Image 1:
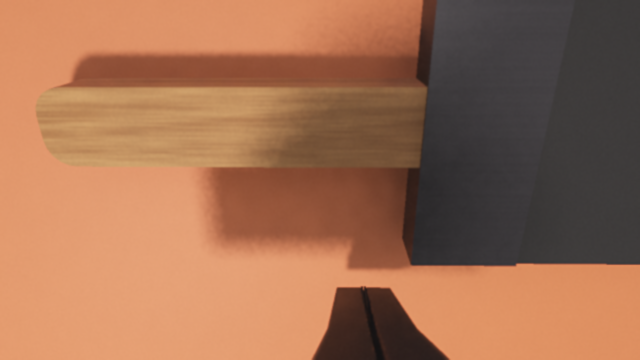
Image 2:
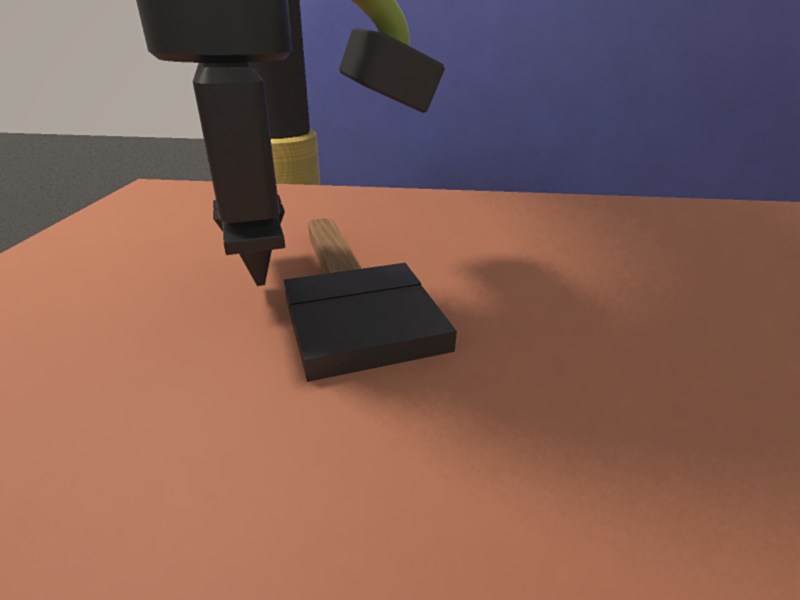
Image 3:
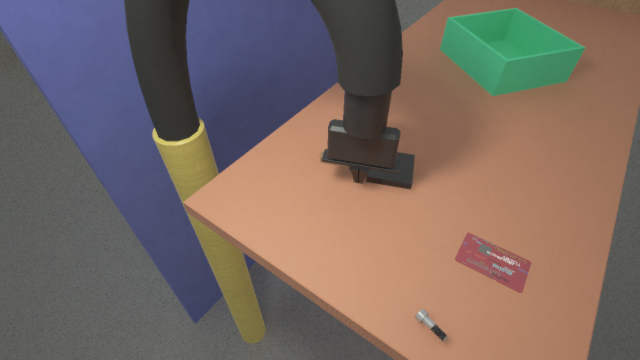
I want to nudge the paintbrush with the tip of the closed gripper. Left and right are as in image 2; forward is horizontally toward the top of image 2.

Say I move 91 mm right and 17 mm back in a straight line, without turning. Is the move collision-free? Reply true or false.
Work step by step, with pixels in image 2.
Path of the gripper's tip: (260, 280) to (425, 298)
Height above the table: 8 mm to 8 mm
After 10 mm, a finger hits the paintbrush at (284, 279).
Answer: false
